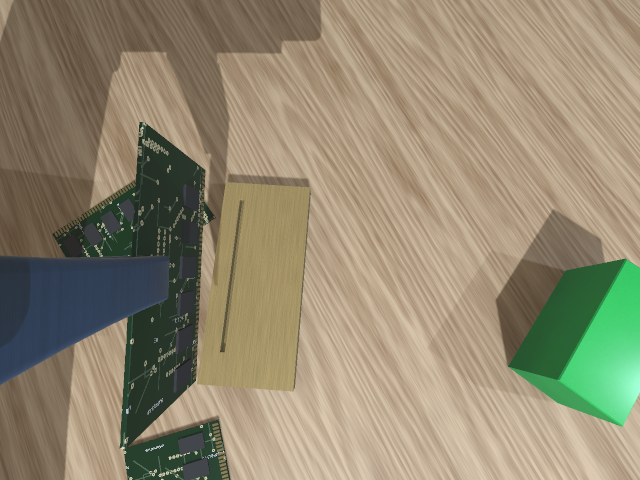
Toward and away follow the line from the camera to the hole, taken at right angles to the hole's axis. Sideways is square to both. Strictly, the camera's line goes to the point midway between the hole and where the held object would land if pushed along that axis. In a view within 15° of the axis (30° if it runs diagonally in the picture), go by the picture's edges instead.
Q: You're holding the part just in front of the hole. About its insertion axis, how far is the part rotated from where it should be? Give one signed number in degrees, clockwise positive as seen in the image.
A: -3°

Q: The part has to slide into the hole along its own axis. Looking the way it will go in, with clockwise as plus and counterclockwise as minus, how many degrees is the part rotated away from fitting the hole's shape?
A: -3°

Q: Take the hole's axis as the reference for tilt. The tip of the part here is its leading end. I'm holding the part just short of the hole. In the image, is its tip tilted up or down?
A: Up

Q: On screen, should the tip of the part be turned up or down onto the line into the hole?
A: down

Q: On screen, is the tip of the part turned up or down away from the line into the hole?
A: up

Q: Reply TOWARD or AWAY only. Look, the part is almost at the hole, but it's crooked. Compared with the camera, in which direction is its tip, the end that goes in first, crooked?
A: AWAY

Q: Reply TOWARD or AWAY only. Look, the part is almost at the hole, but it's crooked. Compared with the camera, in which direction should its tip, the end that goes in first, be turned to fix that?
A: TOWARD

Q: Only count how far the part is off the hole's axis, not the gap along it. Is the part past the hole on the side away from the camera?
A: No

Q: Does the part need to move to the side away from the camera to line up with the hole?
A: Yes

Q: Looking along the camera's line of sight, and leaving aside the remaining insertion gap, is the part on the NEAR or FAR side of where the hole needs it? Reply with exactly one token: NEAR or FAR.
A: NEAR

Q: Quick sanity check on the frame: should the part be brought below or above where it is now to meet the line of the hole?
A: Above
